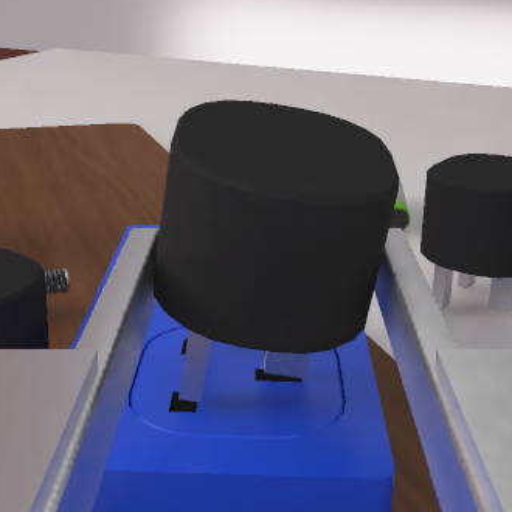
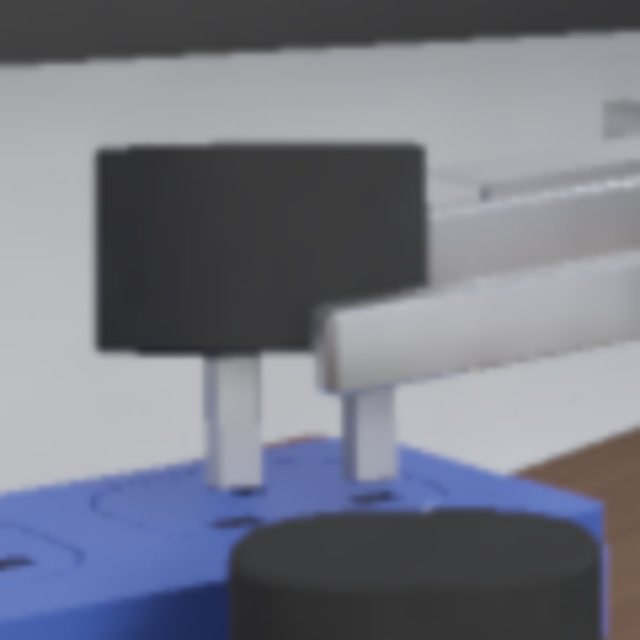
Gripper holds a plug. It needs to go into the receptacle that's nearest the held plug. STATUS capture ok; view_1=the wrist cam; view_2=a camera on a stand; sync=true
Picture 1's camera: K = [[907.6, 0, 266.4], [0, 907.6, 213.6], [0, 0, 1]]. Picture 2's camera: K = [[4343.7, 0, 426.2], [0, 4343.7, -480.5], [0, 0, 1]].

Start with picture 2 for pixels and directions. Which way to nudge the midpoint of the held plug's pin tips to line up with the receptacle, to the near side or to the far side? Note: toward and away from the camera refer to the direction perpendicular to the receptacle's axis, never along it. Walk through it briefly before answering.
Picture 2: tip at (263, 483), receptacle at (268, 497)
Picture 1: tip at (245, 366), receptacle at (239, 374)
Let g be the gap along the axis, d the offset away from picture 2's camera, and s the offset to the right in picture 2
s ≈ -0.6 mm
In picture 2 it looks 2.0 mm out along the axis: 0.97 g + 0.22 d = 2.0
In picture 1 it looks 1.1 mm across the axis (right is positive): 0.83 d - 0.55 s = 1.1
Solving: g = 1.9 mm, d = 0.9 mm
So: Near side
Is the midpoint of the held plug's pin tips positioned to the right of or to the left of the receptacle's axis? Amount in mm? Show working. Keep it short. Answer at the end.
Tip at (263, 483), receptacle at (268, 497)
Gap along the axis ≈ 1.8 mm
Pushed straight in, it lands at (263, 496)
Its miss has a component of 4.2 px left
Scale that way ≈ 7.35 px/mm
Offset = 4.2 / 7.35 = 0.6 mm
So: Left, 0.6 mm
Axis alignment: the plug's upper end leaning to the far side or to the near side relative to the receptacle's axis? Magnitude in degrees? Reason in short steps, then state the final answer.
If it were straight, the plug would be seen about 77° from end-on
It's seen about 87° from end-on
Its upper end leans 87 - 77 = 10° to the far side, so its tip points to the near side
So: Far side, 10 deg
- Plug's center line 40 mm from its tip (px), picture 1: (281, 173)
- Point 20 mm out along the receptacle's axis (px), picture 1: (241, 277)
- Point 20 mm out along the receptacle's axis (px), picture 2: (265, 350)
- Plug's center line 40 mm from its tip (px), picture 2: (260, 186)
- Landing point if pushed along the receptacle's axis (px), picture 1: (245, 374)
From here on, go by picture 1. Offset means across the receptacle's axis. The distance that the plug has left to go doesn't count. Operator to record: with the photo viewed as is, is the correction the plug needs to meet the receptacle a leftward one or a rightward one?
Leftward
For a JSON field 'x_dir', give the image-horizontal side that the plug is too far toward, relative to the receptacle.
right
